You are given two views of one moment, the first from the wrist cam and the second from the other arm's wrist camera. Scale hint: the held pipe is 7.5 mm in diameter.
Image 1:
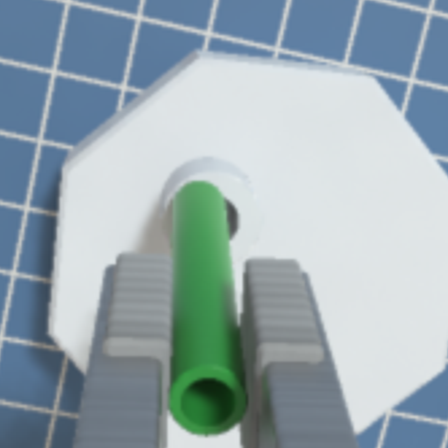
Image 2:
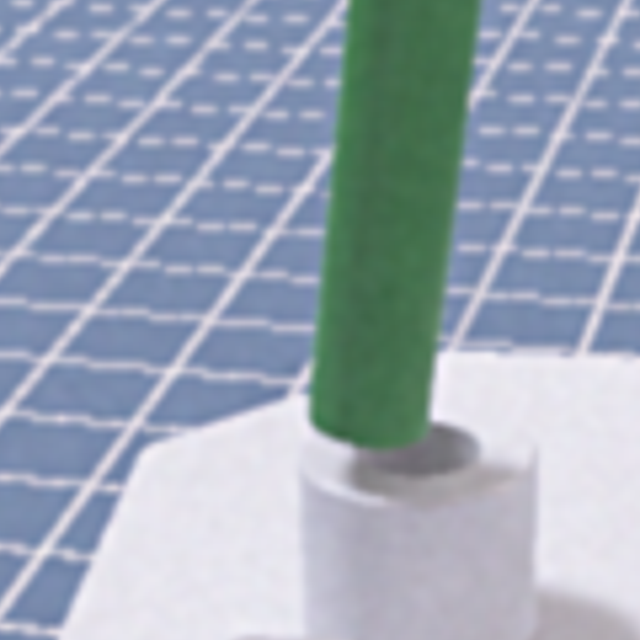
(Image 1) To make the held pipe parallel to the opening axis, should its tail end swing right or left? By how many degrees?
right, 2 degrees
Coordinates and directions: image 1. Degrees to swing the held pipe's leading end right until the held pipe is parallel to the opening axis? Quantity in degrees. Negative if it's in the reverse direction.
-2
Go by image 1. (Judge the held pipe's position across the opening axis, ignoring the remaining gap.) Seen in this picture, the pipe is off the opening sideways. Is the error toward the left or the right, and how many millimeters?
Toward the left, 2 mm
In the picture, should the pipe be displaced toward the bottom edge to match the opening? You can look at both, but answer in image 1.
Yes
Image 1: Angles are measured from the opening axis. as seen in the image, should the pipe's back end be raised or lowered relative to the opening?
it should be raised.
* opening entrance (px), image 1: [212, 221]
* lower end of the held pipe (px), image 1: [198, 205]
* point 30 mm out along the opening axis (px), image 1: [229, 279]
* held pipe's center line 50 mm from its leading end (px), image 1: [206, 366]
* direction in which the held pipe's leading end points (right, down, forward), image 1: [-0.03, -0.32, 0.95]
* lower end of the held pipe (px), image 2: [368, 419]
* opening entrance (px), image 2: [418, 447]
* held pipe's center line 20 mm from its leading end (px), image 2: [403, 106]
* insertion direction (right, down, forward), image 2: [-0.01, 0.88, 0.47]
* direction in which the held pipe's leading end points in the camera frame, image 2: [-0.12, 0.86, 0.49]
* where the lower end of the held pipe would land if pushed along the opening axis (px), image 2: [368, 463]
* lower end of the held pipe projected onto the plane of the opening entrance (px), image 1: [197, 201]
